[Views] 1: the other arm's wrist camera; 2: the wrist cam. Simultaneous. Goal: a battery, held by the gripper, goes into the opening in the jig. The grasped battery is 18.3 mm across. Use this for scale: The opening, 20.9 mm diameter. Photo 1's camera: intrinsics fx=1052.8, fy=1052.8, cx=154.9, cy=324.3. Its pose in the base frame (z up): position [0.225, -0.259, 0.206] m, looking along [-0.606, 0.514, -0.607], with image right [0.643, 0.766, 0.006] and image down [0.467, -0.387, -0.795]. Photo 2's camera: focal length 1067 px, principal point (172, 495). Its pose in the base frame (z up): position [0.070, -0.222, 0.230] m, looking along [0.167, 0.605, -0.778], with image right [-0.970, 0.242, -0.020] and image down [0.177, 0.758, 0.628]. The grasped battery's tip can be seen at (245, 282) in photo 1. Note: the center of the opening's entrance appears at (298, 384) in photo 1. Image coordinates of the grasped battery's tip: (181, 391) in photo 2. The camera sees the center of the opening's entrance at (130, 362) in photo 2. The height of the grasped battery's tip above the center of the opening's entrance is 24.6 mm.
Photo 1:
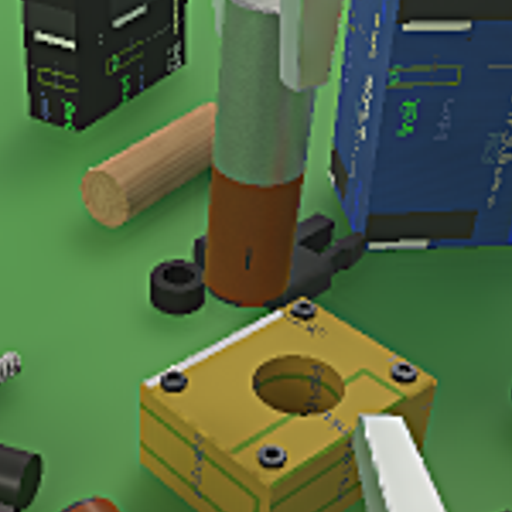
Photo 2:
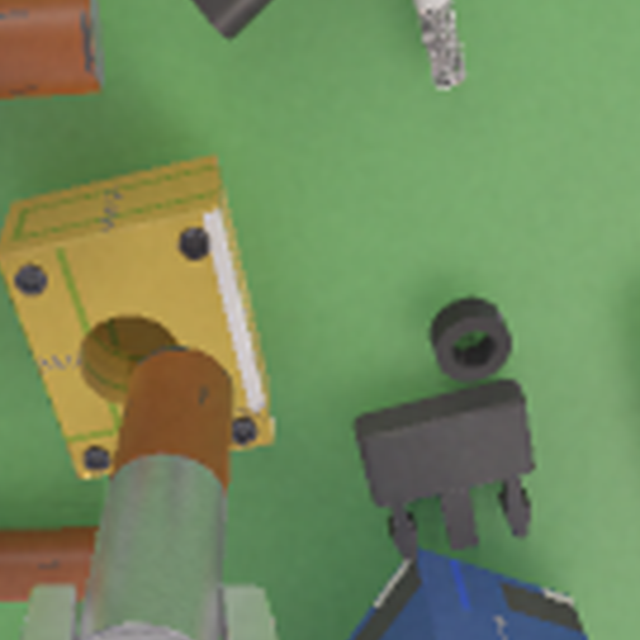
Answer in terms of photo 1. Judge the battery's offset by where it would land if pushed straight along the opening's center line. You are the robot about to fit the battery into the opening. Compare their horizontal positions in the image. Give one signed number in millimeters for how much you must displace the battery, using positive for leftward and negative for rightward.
-13.6 mm
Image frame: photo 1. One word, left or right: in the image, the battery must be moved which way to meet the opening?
right
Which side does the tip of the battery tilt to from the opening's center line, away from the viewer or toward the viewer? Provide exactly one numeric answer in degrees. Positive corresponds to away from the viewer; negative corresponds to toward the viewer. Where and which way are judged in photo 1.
+3
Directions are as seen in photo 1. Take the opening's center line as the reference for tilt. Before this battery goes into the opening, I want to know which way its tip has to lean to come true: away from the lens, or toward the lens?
Toward the lens
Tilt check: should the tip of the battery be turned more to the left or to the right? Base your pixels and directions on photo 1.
right
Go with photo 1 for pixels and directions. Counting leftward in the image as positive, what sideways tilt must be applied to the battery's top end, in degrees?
2°
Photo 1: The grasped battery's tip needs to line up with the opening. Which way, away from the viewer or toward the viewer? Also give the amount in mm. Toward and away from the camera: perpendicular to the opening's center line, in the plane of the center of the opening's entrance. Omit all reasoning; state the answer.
3.0 mm toward
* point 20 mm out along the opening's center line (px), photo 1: (306, 313)
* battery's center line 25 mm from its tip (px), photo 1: (256, 183)
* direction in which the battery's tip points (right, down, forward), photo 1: [-0.03, 0.76, 0.65]
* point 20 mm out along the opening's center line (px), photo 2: (125, 420)
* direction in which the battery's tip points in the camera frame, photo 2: [0.08, -0.62, 0.78]
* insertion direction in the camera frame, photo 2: [0.02, -0.63, 0.78]
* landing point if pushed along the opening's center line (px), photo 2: (183, 319)
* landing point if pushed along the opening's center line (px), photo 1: (239, 370)
